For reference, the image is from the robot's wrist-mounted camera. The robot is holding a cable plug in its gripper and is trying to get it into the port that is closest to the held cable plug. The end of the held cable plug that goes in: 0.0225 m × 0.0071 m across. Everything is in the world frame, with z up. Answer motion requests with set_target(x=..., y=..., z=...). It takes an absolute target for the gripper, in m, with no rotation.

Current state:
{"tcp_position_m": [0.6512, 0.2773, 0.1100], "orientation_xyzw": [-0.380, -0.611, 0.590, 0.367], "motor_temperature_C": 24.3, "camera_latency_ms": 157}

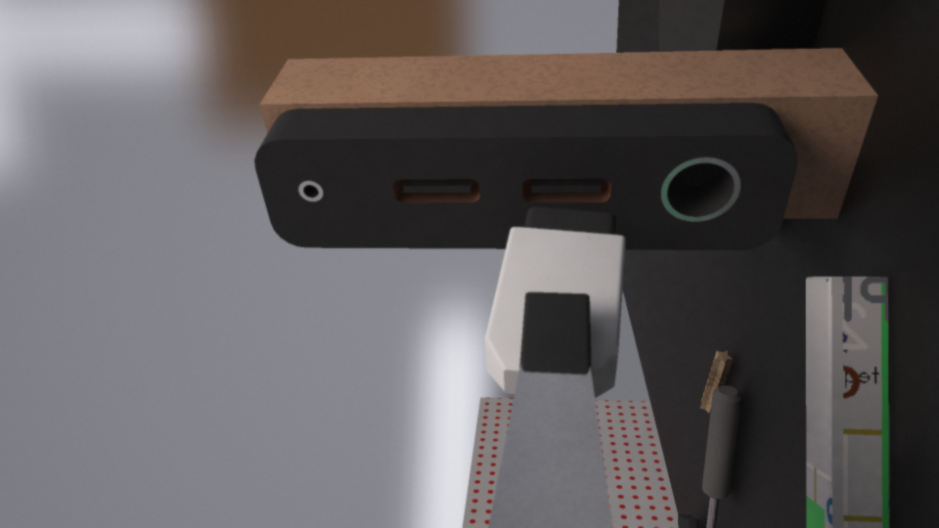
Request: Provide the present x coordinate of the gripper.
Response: 0.6512 m
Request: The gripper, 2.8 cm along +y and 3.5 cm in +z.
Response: set_target(x=0.6512, y=0.3053, z=0.1450)
